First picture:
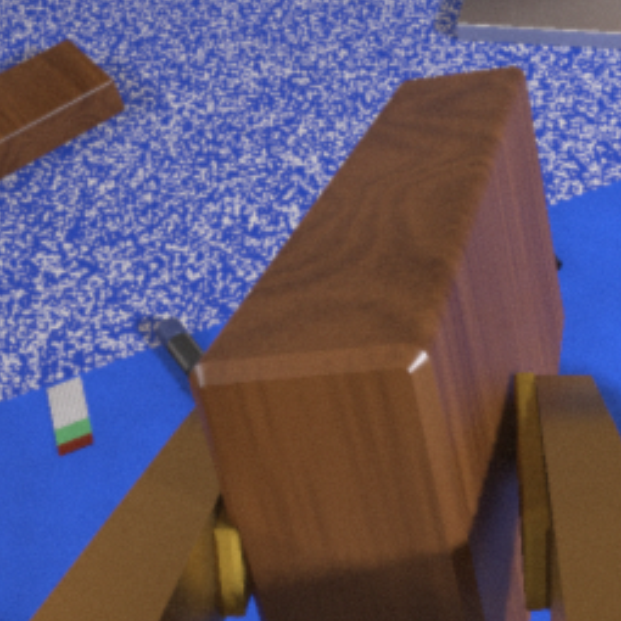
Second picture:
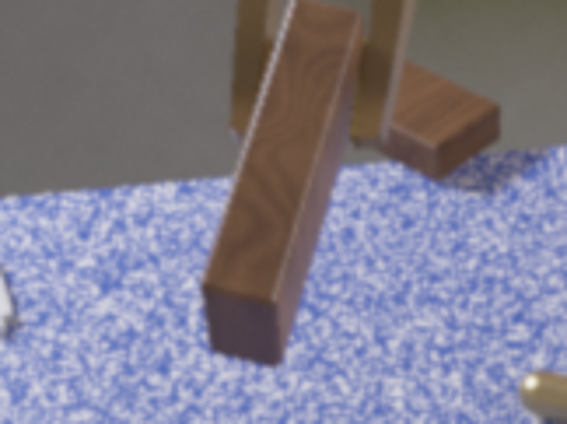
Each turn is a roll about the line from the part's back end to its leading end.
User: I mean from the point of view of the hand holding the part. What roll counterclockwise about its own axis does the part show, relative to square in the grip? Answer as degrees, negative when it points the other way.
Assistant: 9

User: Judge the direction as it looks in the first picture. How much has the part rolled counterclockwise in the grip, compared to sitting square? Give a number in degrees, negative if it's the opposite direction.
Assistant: 9

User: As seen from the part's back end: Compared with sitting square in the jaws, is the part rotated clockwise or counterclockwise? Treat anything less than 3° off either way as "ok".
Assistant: counterclockwise
